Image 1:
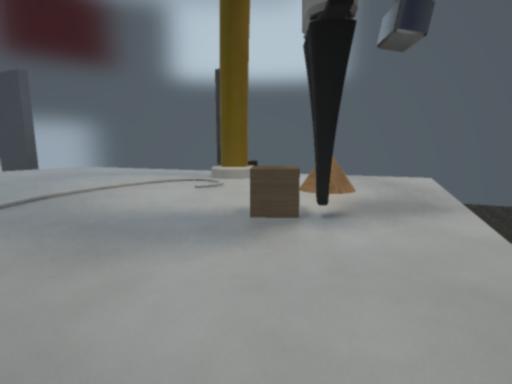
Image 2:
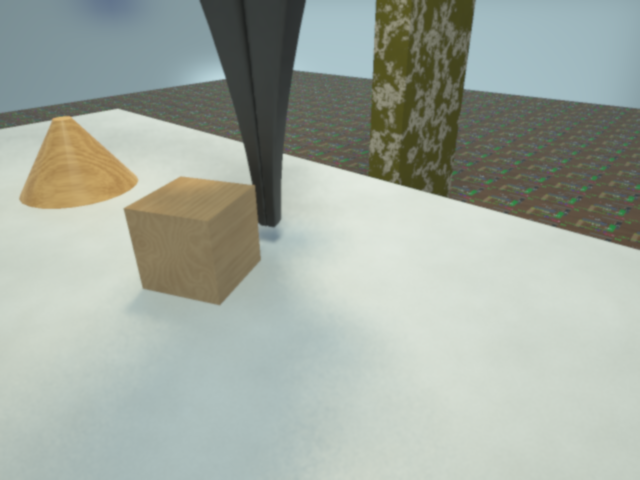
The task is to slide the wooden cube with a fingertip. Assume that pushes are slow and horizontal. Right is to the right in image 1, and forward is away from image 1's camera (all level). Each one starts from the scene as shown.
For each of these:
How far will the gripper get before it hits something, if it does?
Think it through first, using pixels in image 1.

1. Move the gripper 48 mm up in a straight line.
Path of the gripper's tip: (322, 204) to (323, 141)
Height above the table: 10 mm to 58 mm
Nothing is in the way.
Answer: All the way

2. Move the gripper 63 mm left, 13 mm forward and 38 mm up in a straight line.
Path of the gripper's tip: (322, 204) to (240, 154)
Height above the table: 10 mm to 48 mm
After 16 mm, a finger hits the wooden cube at (299, 168).
Answer: About 16 mm

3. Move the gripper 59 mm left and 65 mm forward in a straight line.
Path of the gripper's tip: (322, 204) to (248, 192)
Height above the table: 10 mm to 10 mm
After 19 mm, a finger hits the wooden cube at (297, 168).
Answer: About 19 mm

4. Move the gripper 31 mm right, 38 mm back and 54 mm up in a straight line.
Path of the gripper's tip: (322, 204) to (388, 129)
Height above the table: 10 mm to 64 mm
Nothing is in the way.
Answer: All the way

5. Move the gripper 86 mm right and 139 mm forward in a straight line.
Path of the gripper's tip: (322, 204) to (365, 182)
Height above the table: 10 mm to 10 mm
Nothing is in the way.
Answer: All the way
